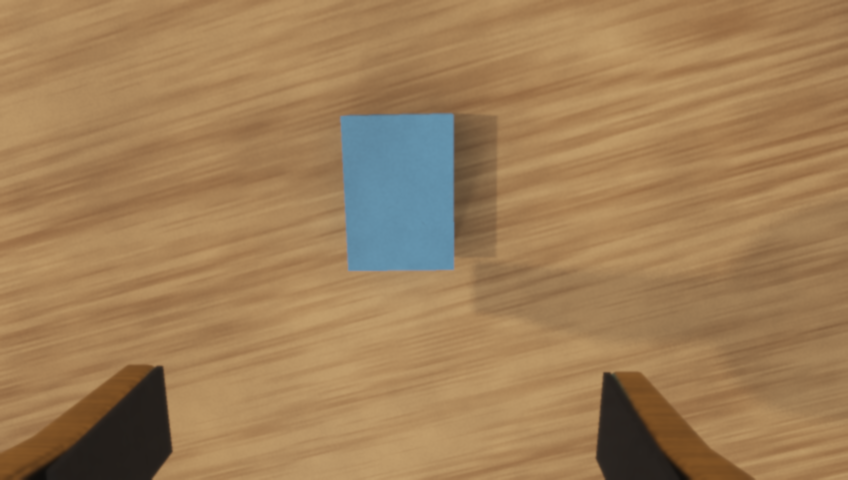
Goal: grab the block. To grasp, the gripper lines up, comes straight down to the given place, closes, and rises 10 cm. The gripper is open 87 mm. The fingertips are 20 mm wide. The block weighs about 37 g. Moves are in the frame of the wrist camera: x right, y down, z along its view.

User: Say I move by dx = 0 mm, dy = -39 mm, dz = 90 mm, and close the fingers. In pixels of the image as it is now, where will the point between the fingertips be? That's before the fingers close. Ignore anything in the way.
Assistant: (399, 229)

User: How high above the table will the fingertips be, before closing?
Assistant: 8 mm

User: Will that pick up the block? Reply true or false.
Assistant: true

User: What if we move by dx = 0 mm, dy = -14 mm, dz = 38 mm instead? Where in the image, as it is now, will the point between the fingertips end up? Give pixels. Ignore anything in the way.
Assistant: (392, 318)

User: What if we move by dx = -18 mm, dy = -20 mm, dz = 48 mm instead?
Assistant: (331, 291)

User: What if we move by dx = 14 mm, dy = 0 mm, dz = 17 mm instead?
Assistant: (446, 390)

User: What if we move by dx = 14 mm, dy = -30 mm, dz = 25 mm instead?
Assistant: (448, 258)

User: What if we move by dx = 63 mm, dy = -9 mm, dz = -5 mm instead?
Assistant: (703, 370)

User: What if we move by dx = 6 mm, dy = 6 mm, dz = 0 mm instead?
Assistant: (413, 440)
